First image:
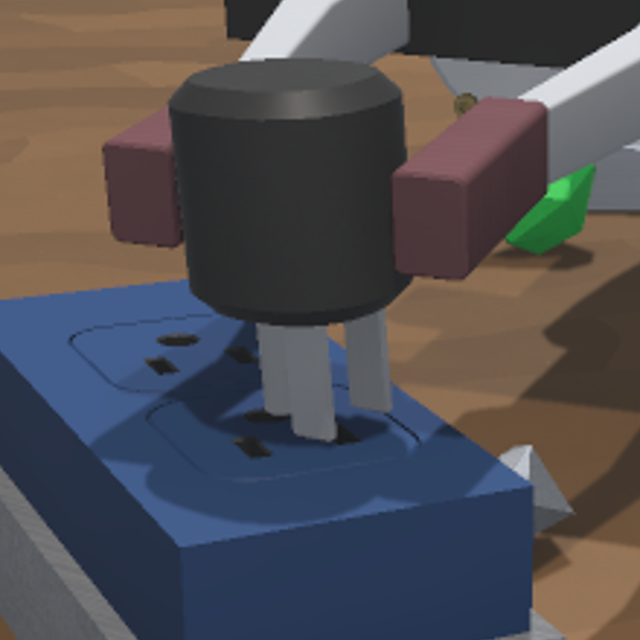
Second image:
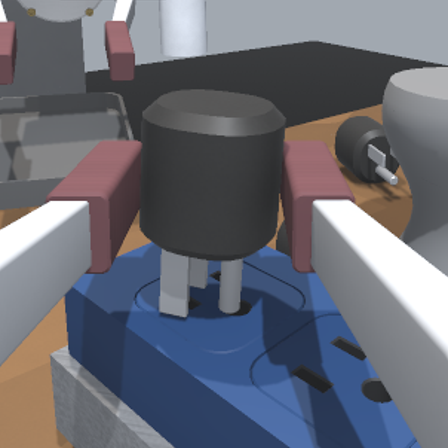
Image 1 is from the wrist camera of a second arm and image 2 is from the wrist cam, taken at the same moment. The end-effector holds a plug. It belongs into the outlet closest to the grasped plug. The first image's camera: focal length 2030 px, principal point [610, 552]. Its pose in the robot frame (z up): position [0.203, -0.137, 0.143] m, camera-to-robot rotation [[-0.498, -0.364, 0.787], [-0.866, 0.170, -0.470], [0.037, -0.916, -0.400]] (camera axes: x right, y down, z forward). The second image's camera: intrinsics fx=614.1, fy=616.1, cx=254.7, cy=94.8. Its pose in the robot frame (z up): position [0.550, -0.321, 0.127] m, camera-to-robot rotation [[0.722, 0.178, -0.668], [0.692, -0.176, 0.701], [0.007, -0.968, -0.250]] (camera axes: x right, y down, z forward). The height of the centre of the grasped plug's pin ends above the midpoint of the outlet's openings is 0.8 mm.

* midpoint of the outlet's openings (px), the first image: [282, 428]
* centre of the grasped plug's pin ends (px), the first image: [315, 417]
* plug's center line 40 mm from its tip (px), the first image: [288, 134]
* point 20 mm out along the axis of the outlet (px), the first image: [278, 290]
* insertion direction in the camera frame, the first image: [-0.04, 0.92, 0.40]
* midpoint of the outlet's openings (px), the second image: [219, 297]
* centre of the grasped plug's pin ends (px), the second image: [204, 303]
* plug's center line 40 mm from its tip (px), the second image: [213, 137]
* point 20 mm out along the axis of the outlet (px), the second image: [219, 219]
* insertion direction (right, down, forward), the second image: [-0.01, 0.97, 0.25]
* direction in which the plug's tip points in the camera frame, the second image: [-0.07, 0.97, 0.23]
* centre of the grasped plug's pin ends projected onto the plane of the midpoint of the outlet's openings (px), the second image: [204, 306]
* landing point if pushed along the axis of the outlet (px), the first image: [315, 423]
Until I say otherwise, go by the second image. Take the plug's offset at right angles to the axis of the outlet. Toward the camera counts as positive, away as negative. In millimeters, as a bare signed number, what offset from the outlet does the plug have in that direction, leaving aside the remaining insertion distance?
3.6
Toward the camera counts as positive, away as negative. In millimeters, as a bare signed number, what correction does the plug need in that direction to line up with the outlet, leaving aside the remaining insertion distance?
-3.6
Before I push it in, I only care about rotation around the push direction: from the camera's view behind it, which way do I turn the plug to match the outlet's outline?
Clockwise
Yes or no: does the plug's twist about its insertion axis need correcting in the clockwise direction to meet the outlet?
Yes
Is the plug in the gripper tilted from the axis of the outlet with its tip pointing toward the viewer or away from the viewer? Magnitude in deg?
toward, 1 degree
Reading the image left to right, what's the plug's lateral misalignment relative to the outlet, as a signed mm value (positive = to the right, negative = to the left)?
-3.5 mm
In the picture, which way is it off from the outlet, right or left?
left
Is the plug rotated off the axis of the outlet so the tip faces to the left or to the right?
left
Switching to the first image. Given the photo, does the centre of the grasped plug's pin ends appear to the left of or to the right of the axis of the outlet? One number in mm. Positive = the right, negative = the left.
4.6
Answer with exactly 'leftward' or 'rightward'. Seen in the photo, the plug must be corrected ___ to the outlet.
leftward
